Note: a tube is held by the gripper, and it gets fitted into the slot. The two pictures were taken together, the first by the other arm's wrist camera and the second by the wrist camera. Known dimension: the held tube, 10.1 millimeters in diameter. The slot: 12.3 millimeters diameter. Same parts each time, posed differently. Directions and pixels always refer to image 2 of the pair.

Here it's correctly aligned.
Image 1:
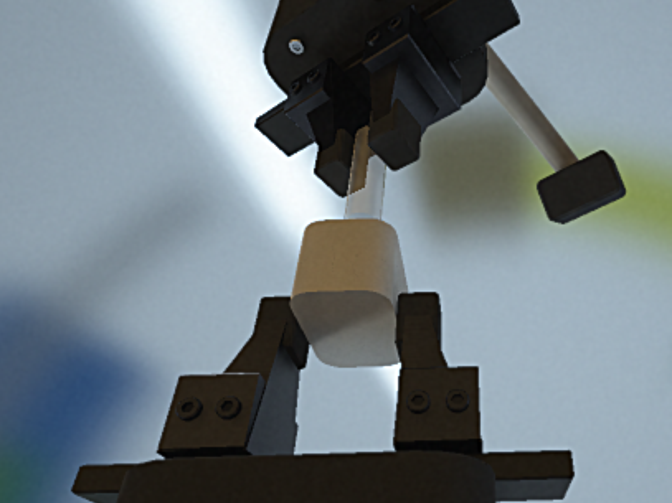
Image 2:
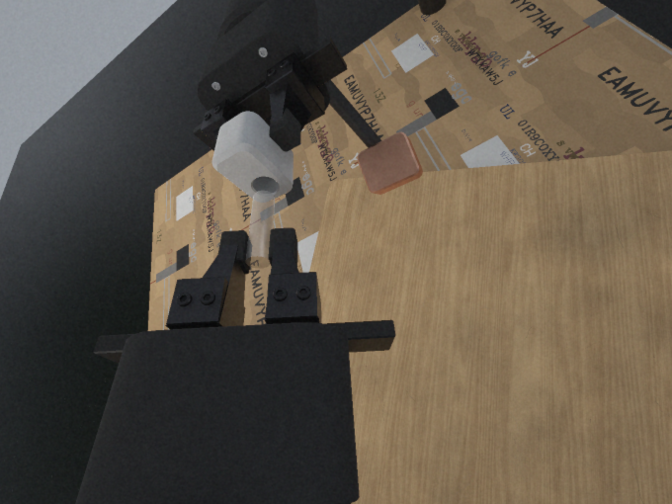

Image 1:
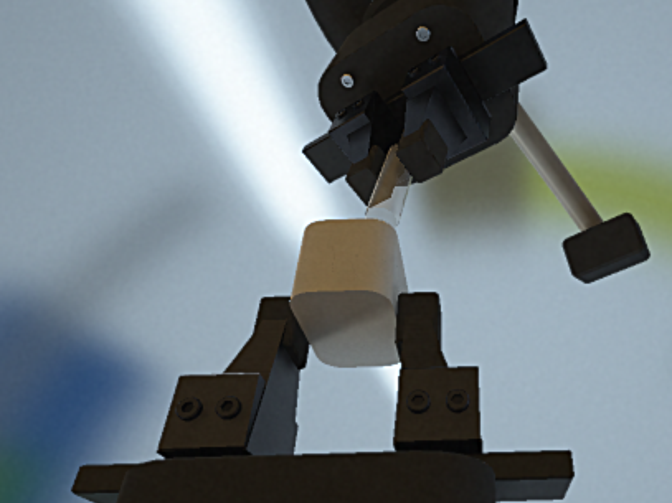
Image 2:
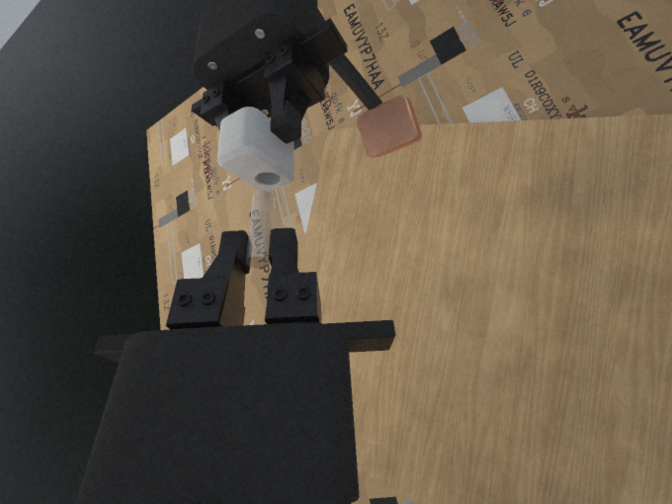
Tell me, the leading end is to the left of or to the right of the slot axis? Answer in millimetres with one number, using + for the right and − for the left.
-1.6
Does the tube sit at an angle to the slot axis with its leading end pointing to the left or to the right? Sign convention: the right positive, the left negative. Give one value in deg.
2
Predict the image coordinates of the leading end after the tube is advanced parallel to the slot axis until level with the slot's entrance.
(265, 171)
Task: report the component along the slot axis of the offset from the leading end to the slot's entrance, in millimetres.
14.1
